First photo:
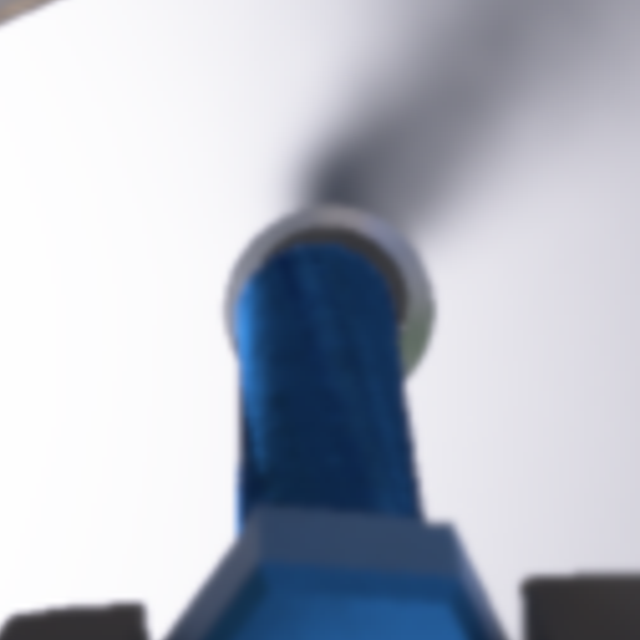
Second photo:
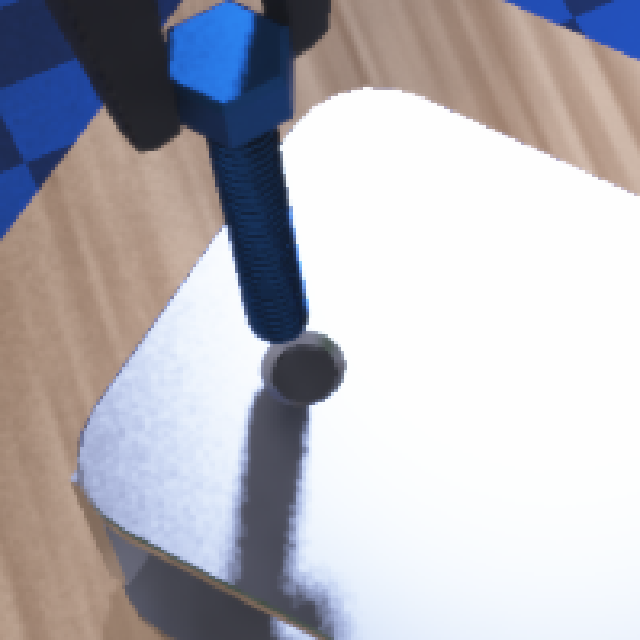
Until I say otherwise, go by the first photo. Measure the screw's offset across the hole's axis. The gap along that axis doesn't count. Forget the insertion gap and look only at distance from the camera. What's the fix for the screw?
Move it away from the camera.

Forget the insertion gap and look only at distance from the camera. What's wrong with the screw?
Too close to the camera.

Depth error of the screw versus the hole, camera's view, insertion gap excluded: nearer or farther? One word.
nearer

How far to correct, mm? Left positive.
-0.7 mm

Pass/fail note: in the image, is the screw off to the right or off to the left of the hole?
Off to the left

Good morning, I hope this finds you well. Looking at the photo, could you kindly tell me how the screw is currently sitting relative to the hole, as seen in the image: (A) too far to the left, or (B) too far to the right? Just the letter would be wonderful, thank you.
A
